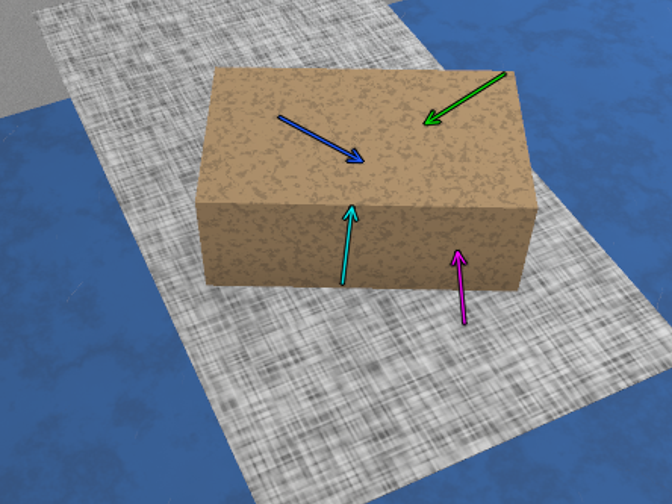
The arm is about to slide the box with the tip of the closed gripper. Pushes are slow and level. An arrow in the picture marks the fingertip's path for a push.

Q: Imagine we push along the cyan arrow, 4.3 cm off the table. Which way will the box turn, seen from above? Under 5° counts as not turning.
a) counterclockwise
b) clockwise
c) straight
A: c
